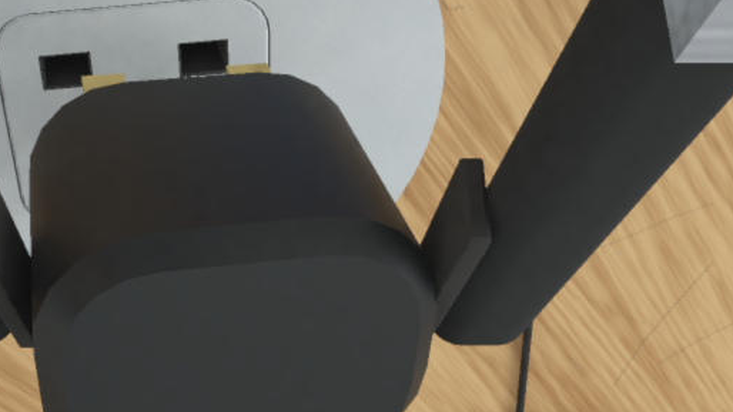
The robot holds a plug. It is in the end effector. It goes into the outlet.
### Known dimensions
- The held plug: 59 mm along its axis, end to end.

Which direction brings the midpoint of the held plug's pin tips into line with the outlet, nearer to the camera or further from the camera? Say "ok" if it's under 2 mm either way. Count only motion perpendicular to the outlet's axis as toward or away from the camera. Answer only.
ok
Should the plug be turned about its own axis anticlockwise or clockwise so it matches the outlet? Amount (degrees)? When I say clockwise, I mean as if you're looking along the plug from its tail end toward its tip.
Anticlockwise, 2 degrees
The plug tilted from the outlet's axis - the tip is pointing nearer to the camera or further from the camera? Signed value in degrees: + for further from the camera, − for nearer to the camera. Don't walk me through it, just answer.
1
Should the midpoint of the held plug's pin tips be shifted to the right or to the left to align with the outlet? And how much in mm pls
Left, 5 mm
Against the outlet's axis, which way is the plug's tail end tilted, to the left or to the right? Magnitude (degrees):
Right, 1 degree
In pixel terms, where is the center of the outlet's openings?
[140, 118]
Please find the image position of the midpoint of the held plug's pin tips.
[177, 136]
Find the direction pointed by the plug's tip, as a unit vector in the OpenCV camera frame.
[-0.17, -0.62, 0.77]
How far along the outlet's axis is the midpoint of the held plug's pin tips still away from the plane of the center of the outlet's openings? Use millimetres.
9 mm
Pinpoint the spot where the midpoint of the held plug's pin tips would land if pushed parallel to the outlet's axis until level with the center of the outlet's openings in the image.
[171, 111]
